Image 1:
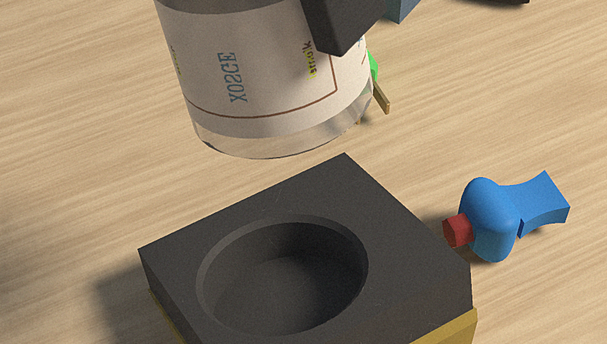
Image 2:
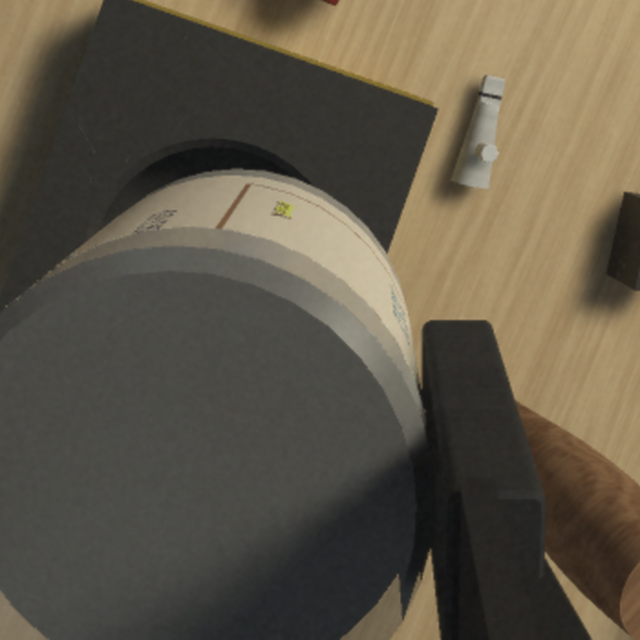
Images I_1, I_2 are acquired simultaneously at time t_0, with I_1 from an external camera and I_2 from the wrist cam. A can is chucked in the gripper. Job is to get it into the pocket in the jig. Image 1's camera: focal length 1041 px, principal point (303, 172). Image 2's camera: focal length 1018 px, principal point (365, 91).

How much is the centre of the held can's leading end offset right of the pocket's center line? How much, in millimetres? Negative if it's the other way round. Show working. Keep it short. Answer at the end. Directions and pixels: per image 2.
Leading end at (240, 333), pocket at (212, 267)
Gap along the axis ≈ 66.6 mm
Pushed straight in, it lands at (266, 250)
Its miss has a component of 53.8 px right
Scale that way ≈ 4.61 px/mm
Offset = 53.8 / 4.61 = 11.7 mm
Answer: 11.7
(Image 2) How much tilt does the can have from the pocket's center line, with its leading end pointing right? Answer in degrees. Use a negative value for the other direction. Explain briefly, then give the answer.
Leading end at (240, 333)
50 mm back along its center line: (185, 480)
If it were straight, that would be at (200, 465)
The difference has a component of 15.3 px left
At about 9.73 px/mm, that's 15.3 / 9.73 = 1.6 mm
Its back end leans asin(1.6 / 50) = 2° that way, so its leading end points right
Answer: 2
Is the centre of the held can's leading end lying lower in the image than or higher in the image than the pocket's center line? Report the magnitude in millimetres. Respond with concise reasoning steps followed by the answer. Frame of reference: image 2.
Leading end at (240, 333), pocket at (212, 267)
Gap along the axis ≈ 66.6 mm
Pushed straight in, it lands at (266, 250)
Its miss has a component of 16.6 px up in the image
Scale that way ≈ 4.57 px/mm
Offset = 16.6 / 4.57 = 3.6 mm
Answer: higher, 3.6 mm
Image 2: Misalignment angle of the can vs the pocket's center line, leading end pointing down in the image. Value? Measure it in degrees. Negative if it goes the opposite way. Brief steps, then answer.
Leading end at (240, 333)
50 mm back along its center line: (185, 480)
If it were straight, that would be at (200, 465)
The difference has a component of 15.0 px down in the image
At about 9.54 px/mm, that's 15.0 / 9.54 = 1.6 mm
Its back end leans asin(1.6 / 50) = 2° that way, so its leading end points up in the image
Answer: -2
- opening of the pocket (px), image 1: (281, 271)
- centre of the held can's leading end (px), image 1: (283, 106)
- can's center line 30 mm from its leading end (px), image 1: (260, 13)
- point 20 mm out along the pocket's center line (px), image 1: (271, 225)
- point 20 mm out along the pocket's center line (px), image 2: (201, 288)
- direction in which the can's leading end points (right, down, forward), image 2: [-0.01, -0.07, 1.00]
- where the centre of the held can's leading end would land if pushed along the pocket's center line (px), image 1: (316, 278)
